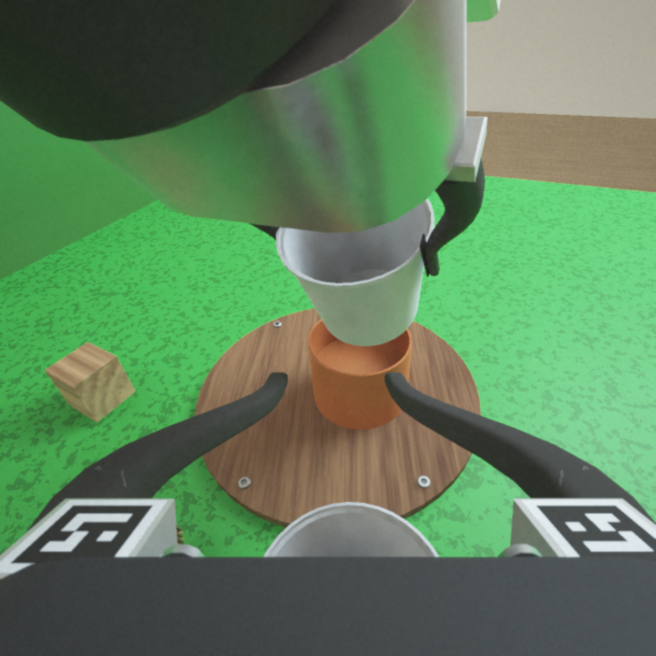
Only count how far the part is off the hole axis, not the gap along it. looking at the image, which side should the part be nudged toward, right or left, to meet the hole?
left
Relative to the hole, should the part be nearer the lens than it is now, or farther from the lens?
Farther
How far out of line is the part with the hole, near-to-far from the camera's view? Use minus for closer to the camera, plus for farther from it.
-2.2 mm
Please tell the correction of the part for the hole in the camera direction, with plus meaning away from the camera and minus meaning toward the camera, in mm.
+2.2 mm
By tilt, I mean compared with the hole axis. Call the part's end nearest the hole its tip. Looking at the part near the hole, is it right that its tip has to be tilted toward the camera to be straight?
Yes
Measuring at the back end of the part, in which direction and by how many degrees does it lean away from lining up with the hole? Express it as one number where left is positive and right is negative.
+7°
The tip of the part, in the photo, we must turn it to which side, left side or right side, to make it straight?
left
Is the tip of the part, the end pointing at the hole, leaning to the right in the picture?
Yes
